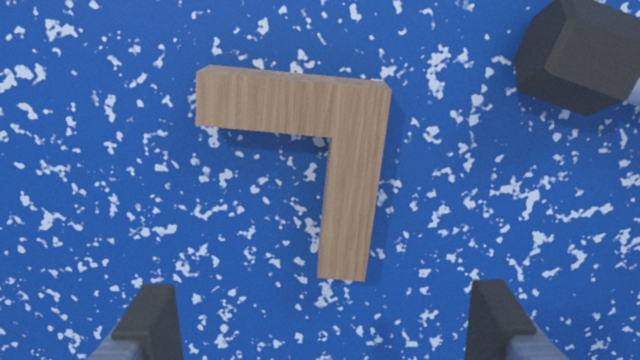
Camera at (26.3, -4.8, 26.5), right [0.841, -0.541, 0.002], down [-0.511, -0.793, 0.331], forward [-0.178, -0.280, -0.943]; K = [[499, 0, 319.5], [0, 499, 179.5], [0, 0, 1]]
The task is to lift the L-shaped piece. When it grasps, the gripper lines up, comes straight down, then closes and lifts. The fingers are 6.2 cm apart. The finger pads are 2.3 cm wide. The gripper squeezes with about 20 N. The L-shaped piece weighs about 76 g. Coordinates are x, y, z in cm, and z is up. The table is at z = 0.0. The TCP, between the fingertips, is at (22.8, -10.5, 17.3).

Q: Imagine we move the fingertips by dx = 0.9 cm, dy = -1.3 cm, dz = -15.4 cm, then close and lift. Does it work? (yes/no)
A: yes

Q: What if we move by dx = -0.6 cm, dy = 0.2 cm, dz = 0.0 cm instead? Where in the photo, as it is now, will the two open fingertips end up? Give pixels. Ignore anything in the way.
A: (154, 341) and (437, 338)

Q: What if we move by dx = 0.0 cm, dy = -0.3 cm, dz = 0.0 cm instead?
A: (191, 345) and (473, 341)
